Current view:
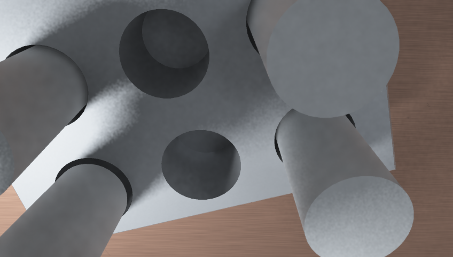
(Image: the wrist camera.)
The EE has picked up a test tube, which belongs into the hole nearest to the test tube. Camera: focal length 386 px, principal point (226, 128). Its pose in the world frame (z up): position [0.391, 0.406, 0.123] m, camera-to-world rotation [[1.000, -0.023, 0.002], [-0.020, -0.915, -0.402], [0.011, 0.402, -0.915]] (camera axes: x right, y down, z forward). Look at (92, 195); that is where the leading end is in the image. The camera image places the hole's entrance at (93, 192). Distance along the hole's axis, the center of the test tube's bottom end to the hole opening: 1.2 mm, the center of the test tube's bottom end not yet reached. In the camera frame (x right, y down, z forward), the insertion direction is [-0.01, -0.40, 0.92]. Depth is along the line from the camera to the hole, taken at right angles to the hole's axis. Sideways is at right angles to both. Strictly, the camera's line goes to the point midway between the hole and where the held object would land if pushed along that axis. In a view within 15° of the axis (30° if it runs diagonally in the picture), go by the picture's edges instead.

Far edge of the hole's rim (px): (78, 219)
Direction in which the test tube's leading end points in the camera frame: [0.02, -0.31, 0.95]
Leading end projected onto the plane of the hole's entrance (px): (93, 193)
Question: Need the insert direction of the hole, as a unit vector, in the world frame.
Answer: [0.00, 0.00, -1.00]
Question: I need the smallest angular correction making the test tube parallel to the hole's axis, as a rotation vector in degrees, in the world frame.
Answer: [6, 2, 0]
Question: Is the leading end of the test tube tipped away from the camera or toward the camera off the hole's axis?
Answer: Away
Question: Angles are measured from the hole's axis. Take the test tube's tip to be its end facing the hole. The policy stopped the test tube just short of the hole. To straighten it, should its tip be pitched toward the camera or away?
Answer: Its tip should be pitched toward the camera.
